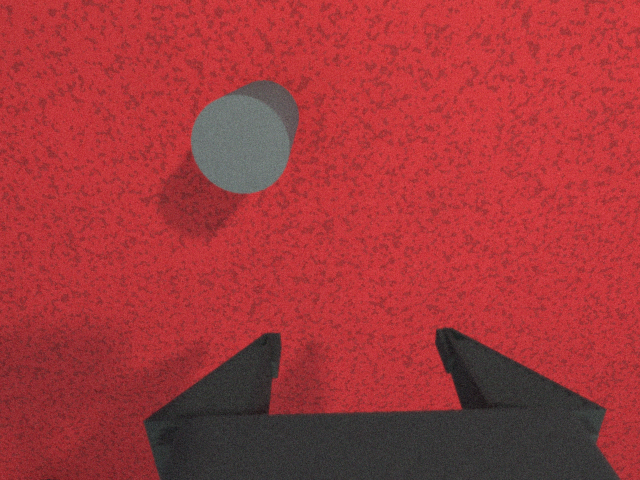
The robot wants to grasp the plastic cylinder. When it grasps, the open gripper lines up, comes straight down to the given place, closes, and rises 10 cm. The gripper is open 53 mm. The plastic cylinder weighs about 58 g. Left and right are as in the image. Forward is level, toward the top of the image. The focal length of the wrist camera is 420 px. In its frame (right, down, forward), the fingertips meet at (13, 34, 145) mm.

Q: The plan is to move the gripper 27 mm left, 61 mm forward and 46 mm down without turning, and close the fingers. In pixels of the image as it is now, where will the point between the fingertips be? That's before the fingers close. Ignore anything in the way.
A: (284, 133)

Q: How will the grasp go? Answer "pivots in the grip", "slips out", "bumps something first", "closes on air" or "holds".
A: bumps something first

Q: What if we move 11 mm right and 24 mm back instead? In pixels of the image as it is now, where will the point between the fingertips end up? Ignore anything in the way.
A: (384, 390)

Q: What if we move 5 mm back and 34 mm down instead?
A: (350, 297)

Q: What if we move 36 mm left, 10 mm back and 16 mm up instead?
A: (248, 396)

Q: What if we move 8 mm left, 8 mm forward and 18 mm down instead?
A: (334, 290)
